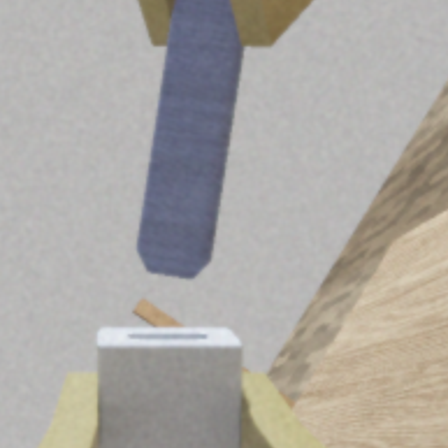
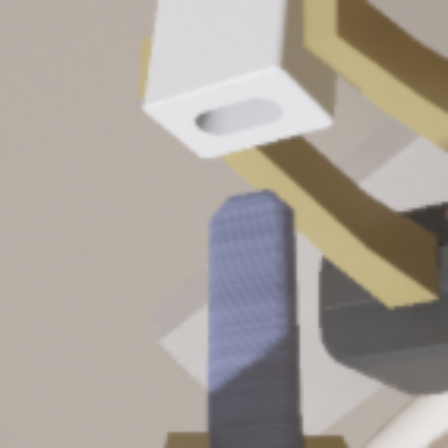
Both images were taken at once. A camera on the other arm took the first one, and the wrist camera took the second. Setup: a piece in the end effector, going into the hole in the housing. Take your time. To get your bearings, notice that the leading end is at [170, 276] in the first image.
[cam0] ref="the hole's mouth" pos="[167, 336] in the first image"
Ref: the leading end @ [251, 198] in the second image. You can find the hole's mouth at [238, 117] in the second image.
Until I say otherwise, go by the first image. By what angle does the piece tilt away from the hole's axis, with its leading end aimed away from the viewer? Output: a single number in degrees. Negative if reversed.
-4.0

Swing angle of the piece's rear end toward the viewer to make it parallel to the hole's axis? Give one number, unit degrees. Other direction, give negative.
+4.0

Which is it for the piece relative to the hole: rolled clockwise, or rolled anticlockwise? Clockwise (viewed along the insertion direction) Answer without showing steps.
clockwise

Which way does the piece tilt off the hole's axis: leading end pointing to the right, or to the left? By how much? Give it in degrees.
8.3 degrees left

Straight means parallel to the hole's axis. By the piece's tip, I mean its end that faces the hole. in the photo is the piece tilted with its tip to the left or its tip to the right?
left

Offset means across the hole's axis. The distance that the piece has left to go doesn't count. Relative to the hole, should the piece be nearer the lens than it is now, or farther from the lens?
Farther
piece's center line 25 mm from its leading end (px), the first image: [190, 144]
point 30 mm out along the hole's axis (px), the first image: [168, 183]
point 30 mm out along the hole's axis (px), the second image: [221, 279]
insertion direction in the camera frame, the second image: [0.09, -0.91, 0.40]
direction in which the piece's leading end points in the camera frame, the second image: [0.00, -0.86, 0.52]
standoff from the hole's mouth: 0.0126 m
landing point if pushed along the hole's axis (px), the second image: [257, 134]
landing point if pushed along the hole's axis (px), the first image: [169, 341]

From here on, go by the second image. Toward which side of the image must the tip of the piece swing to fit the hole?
Right
